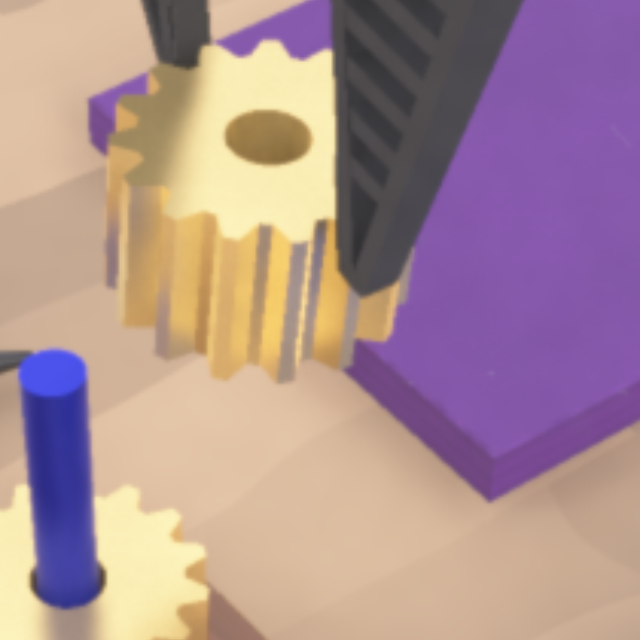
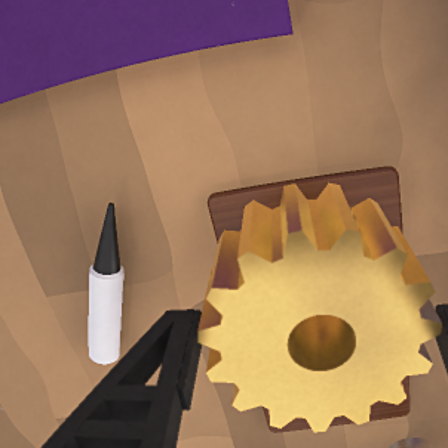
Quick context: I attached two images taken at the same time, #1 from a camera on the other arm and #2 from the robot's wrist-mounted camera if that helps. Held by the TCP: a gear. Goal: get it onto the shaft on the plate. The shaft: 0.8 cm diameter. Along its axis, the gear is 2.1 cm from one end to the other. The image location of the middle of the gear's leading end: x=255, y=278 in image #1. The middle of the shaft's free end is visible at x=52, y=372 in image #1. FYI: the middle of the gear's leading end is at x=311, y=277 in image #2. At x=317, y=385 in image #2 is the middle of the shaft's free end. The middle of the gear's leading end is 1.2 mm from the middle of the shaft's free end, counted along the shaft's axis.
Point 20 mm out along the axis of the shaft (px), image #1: x=43, y=238
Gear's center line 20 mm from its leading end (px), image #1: x=267, y=143
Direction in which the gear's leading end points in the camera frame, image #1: [-0.01, 0.64, 0.77]
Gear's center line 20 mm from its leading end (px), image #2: x=321, y=340
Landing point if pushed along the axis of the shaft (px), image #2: x=311, y=274
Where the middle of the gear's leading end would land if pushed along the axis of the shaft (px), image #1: x=255, y=286
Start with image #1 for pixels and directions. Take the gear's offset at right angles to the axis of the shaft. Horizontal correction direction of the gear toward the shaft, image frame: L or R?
L
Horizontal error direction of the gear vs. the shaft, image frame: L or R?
R
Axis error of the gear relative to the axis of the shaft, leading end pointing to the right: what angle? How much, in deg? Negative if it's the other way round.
-3
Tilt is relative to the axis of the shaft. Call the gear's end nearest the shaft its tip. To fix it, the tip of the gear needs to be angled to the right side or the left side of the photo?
It needs to be angled to the right side.
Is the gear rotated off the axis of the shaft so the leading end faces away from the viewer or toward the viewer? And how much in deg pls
0°
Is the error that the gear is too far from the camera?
Yes
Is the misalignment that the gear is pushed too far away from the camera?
Yes
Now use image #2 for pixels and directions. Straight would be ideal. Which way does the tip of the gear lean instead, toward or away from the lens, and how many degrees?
Away from the lens, 3°
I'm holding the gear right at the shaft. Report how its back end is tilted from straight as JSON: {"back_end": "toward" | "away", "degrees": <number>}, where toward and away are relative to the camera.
{"back_end": "toward", "degrees": 3}
